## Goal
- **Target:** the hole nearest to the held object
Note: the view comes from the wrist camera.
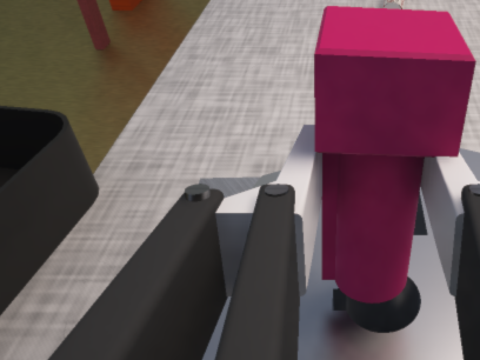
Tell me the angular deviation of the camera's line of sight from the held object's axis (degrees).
43 degrees
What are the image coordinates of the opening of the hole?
[382, 298]
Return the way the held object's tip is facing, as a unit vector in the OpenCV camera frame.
[-0.05, 0.84, 0.55]
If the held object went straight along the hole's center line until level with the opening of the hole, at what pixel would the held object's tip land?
[369, 298]
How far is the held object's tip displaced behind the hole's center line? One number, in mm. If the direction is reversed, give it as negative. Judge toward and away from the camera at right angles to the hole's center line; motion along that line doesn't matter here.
-1
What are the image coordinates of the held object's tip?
[370, 276]
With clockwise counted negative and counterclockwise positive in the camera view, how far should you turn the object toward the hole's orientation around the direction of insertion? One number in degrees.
+2°
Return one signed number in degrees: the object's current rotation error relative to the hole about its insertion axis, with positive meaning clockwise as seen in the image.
2
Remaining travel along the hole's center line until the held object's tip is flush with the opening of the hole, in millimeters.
12 mm
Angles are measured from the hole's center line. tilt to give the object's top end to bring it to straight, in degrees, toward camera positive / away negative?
+6°
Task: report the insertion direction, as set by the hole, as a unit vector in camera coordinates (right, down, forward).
[0.00, 0.78, 0.63]
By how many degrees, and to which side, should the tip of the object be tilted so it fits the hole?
2° to the right
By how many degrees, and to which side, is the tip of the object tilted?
2° to the left
